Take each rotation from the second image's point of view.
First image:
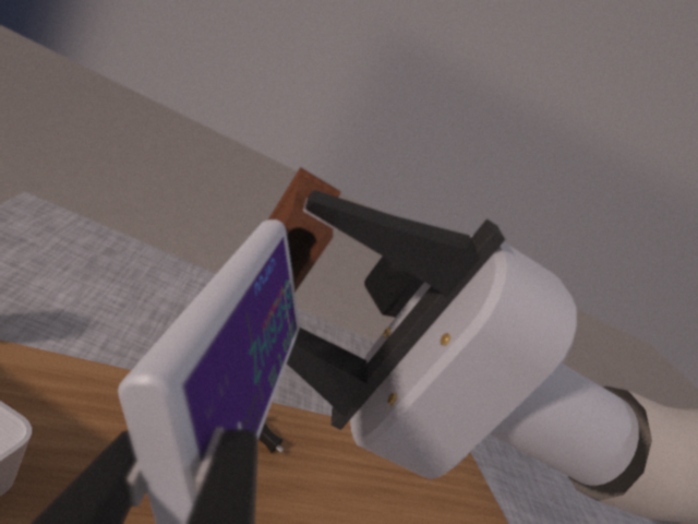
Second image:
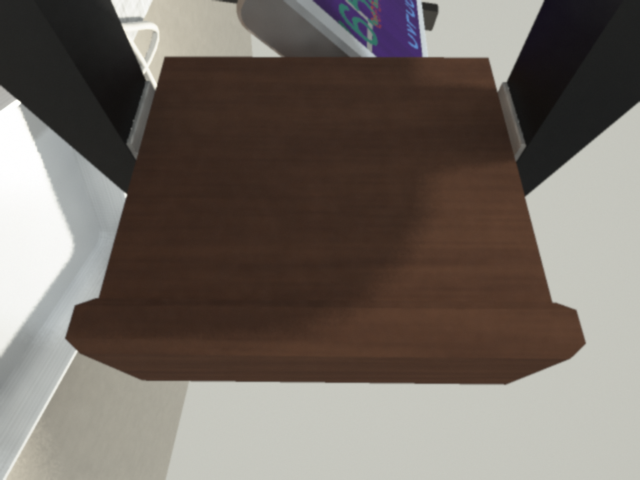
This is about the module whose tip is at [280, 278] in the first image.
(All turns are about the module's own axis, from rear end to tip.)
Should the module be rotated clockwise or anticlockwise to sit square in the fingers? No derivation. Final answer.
anticlockwise

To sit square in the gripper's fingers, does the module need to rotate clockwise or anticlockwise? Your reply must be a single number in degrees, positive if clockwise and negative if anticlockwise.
-6
